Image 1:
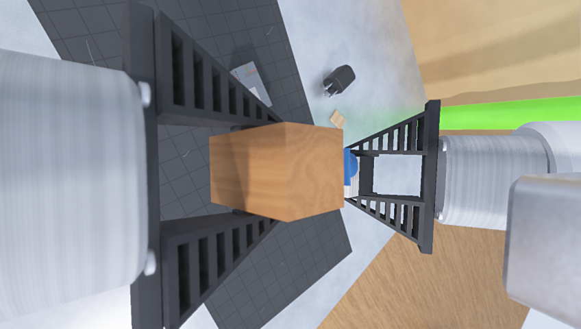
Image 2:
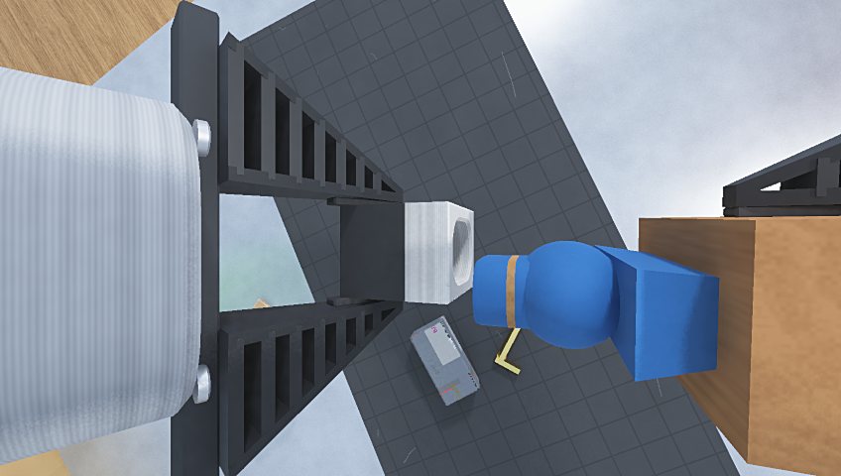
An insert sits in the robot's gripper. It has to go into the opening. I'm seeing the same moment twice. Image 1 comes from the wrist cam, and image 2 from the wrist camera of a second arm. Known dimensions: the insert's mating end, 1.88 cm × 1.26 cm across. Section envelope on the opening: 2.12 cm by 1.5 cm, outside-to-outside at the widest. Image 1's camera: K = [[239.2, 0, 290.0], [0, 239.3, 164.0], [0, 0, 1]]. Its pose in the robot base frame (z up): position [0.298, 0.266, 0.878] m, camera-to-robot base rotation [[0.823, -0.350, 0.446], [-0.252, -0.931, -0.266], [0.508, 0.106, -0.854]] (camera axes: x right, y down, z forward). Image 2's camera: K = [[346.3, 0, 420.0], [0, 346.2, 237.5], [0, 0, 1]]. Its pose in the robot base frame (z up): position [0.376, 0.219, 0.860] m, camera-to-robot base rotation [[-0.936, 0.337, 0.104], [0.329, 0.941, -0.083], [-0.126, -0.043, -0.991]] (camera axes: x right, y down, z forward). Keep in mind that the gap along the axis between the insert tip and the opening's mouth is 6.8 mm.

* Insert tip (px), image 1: [342, 165]
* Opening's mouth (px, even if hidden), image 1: [327, 175]
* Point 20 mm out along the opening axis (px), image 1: [303, 177]
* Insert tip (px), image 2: [480, 287]
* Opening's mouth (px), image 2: [463, 250]
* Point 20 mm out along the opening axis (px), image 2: [548, 251]
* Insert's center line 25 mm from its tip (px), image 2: [618, 293]
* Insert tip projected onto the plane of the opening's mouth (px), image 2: [448, 285]
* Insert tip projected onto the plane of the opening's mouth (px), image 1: [350, 164]
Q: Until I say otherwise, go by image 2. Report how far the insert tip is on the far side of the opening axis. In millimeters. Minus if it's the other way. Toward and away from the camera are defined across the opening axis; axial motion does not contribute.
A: -14
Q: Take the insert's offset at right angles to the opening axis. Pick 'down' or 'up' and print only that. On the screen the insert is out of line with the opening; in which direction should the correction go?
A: up
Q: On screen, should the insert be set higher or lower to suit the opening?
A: higher
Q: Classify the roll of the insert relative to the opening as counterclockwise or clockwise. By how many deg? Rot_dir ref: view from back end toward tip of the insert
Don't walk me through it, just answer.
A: 3 deg counterclockwise
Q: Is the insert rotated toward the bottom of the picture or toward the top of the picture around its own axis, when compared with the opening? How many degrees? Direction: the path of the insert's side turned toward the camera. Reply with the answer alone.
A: 3 deg down
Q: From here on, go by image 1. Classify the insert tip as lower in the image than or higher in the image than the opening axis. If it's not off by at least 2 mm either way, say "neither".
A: Higher
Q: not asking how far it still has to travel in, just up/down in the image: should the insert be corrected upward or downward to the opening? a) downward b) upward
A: a
